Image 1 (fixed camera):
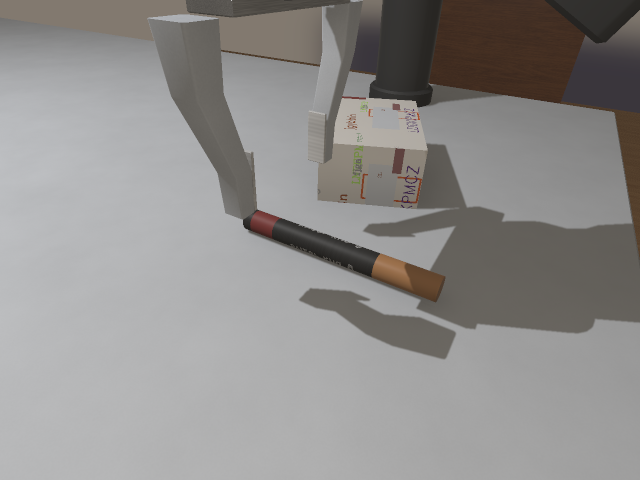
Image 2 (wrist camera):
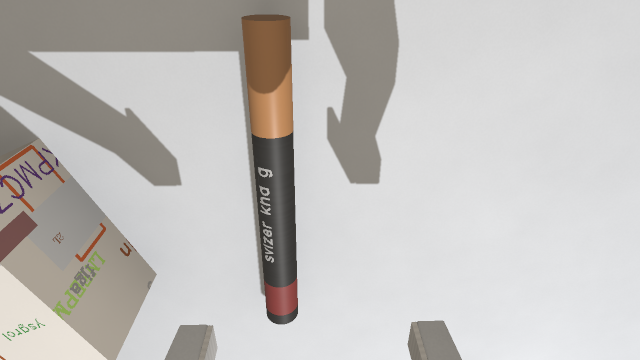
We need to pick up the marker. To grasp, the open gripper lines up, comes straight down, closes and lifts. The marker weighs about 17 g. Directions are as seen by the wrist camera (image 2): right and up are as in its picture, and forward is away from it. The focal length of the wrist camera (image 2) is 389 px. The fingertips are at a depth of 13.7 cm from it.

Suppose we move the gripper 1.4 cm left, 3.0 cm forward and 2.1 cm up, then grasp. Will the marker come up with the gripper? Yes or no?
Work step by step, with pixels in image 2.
Open fingertips: [200, 259] and [359, 257]
Their height above the table: 1.9 cm
Way in: clear.
Between the pads: nothing. They close 0.3 cm short of it.
Answer: No

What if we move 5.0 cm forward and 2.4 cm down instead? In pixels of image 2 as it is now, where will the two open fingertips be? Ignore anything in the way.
[243, 343] and [385, 341]

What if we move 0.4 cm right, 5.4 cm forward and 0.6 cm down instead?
[254, 303] and [393, 301]

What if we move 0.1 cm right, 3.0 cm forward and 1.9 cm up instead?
[236, 264] and [395, 262]

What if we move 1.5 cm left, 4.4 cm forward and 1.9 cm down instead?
[209, 339] and [355, 337]

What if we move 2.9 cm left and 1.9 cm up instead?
[131, 280] and [326, 278]

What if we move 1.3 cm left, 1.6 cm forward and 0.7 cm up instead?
[194, 301] and [368, 299]
